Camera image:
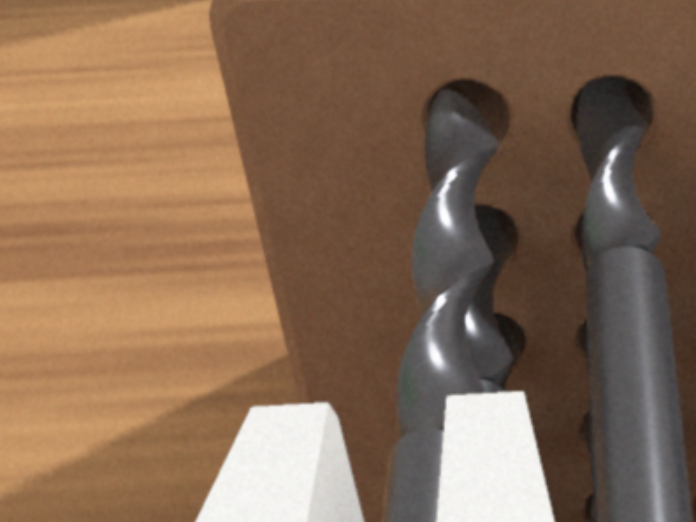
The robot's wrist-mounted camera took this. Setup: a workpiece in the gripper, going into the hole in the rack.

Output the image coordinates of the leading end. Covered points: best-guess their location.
(464, 116)
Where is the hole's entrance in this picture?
(468, 120)
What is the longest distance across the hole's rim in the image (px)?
85 px
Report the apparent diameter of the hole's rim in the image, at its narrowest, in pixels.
73 px
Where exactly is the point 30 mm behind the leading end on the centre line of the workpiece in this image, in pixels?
(438, 435)
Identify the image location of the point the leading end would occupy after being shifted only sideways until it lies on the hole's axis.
(467, 134)
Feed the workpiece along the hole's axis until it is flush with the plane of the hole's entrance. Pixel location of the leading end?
(464, 102)
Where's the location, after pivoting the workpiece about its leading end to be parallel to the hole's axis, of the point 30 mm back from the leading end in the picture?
(449, 434)
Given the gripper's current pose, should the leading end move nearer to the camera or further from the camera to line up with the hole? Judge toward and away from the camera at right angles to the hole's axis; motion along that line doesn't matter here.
Further
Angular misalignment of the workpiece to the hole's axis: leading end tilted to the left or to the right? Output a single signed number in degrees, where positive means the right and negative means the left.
+1
